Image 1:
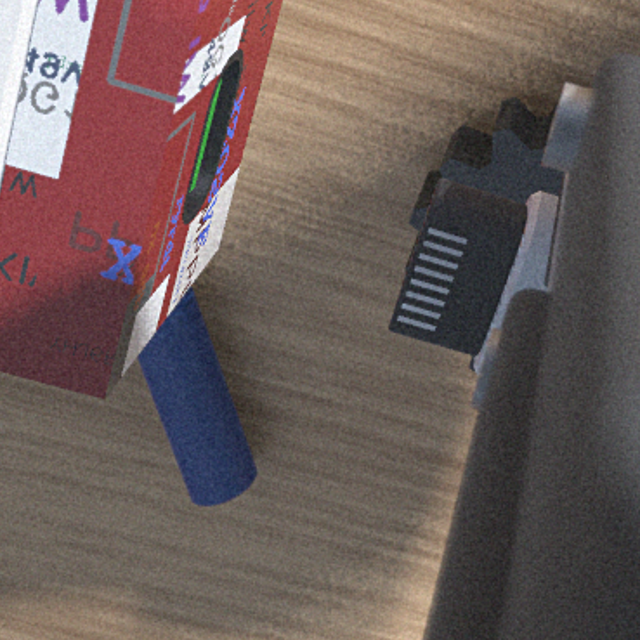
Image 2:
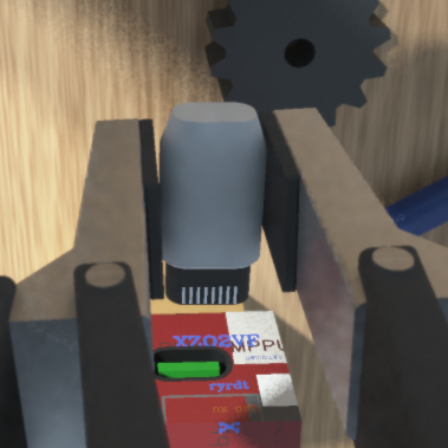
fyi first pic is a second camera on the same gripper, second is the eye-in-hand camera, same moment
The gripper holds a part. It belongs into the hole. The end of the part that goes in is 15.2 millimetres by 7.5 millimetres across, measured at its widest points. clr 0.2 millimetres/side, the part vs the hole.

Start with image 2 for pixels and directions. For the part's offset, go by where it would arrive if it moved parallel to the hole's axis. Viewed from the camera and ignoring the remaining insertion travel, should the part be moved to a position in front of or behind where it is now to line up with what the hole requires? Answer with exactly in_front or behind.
behind
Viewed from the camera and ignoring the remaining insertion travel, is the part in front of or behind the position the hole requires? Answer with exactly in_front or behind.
in_front
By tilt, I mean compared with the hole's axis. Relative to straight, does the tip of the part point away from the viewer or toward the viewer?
toward
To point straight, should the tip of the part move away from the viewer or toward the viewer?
away
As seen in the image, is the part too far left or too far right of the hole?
Too far right
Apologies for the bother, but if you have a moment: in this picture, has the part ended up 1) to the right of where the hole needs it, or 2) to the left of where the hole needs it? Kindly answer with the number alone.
1
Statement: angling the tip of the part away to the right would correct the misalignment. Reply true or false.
true
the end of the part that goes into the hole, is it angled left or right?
left
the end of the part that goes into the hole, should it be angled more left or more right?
right
